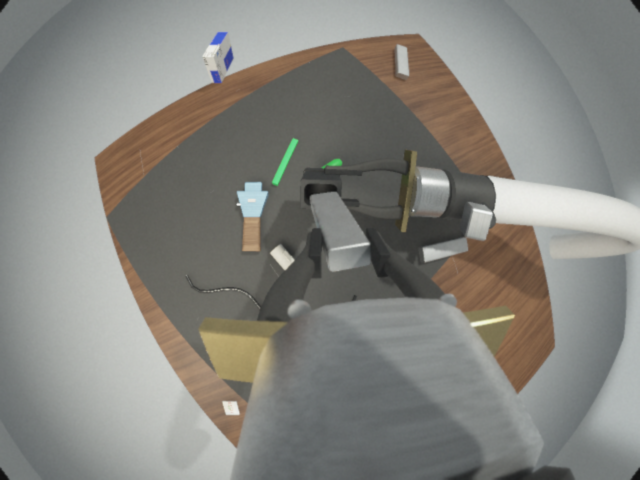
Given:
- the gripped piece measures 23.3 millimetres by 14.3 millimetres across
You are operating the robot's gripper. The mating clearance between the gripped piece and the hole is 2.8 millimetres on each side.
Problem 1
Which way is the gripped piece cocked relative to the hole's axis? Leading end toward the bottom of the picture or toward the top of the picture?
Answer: up
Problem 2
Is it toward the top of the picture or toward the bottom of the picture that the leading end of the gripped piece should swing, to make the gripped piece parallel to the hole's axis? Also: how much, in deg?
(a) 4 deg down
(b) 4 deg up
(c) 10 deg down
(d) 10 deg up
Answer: a
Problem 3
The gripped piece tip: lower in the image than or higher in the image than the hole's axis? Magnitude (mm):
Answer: lower, 3.0 mm
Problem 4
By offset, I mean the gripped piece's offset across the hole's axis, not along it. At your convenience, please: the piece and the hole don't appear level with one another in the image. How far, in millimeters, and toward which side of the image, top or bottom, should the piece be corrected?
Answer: Toward the top, 3.0 mm
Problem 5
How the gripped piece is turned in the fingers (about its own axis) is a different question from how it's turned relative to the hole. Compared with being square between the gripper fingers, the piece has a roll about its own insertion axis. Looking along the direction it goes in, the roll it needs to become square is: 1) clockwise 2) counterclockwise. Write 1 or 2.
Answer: 1
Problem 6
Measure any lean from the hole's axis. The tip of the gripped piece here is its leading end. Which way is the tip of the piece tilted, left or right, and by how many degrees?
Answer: Left, 8 degrees
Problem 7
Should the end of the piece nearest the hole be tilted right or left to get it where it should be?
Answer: right
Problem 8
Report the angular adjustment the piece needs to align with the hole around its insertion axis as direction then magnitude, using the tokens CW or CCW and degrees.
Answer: CW 9
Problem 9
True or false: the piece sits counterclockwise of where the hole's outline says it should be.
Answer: True.
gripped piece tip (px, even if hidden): [324, 201]
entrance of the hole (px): [320, 195]
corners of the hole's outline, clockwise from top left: [304, 183], [338, 184], [336, 206], [303, 205]
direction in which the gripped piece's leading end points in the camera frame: [-0.13, -0.47, 0.87]
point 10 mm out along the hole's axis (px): [320, 197]
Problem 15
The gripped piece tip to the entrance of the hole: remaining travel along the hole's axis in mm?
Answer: Hard to tell when looking along the axis: probably 0 to 19 mm. A look from the side would settle it.
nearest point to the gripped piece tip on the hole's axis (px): [320, 197]
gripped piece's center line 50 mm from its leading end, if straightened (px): [324, 221]
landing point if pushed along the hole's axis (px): [324, 198]
